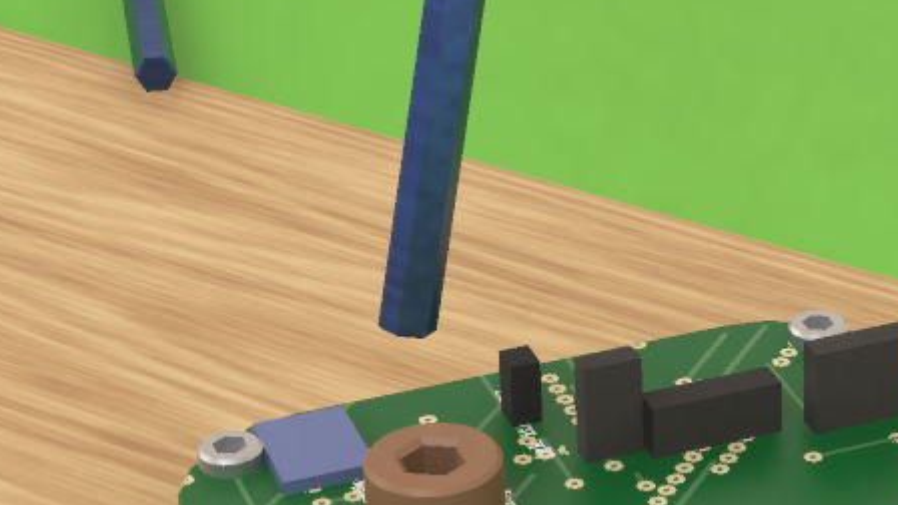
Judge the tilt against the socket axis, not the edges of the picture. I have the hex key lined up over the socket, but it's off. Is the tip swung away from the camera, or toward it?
Toward the camera.

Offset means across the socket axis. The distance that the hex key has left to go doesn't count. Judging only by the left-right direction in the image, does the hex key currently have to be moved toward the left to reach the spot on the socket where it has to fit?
No

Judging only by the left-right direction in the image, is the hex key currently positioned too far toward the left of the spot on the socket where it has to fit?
Yes

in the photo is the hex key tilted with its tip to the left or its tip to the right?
left

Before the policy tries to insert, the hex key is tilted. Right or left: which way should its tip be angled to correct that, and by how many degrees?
Right, 11 degrees

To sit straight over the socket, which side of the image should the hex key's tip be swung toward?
Right
